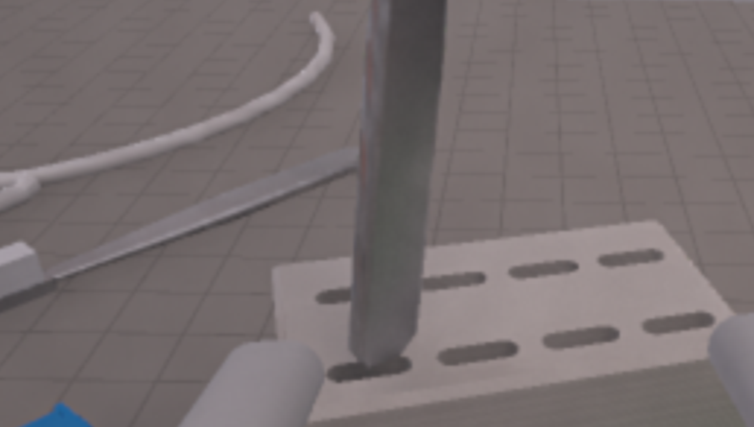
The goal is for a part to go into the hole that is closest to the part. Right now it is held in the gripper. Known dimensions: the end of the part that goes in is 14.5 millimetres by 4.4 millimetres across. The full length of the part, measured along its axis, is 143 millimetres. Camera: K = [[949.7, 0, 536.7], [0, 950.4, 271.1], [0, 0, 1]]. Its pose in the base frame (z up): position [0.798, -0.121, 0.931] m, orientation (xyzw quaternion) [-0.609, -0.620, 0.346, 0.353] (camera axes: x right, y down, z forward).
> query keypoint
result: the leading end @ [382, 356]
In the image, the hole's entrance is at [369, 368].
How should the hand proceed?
Swing the part's rear end 7.4° to the left, pivoting on its leading end. Turn it 30.1° clockwise, as seen from its rear end. Shift the part 2 mm to the left. Then push it straight in.

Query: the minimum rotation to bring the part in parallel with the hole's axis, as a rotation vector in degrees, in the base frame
[7, 2, 0]

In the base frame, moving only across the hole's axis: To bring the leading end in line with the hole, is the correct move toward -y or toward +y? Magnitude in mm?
2 mm -y

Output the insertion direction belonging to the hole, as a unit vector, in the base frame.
[0.00, 0.00, -1.00]
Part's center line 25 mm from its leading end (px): [391, 235]
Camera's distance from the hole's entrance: 17.8 cm
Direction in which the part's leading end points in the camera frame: [-0.14, 0.86, 0.48]
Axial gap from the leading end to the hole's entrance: 2 mm
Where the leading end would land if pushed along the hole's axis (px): [382, 367]
